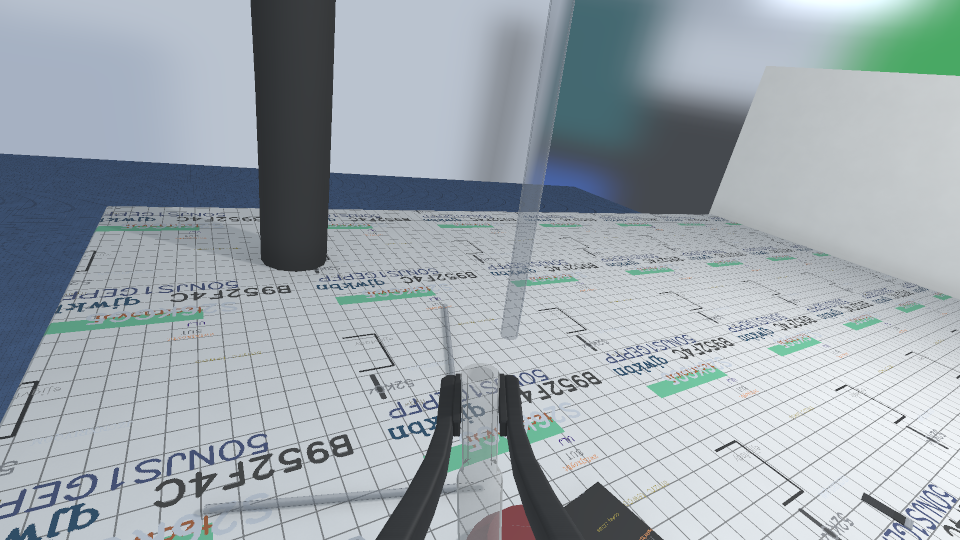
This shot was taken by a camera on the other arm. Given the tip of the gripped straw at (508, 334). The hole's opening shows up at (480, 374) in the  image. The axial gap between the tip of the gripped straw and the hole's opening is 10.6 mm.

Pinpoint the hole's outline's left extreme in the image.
(466, 373)

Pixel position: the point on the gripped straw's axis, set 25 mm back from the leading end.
(523, 244)

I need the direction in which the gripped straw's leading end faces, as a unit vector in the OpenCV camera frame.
[-0.10, 0.89, 0.45]

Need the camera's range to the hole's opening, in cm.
11.5 cm

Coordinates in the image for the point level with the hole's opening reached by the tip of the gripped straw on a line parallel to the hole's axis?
(507, 370)

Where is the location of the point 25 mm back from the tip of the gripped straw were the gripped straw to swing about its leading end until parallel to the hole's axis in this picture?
(511, 240)

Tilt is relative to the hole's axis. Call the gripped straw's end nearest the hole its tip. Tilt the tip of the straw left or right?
Right

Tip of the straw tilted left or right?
Left

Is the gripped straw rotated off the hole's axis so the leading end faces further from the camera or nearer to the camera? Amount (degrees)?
5° further

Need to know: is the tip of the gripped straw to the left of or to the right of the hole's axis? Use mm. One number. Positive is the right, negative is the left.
7
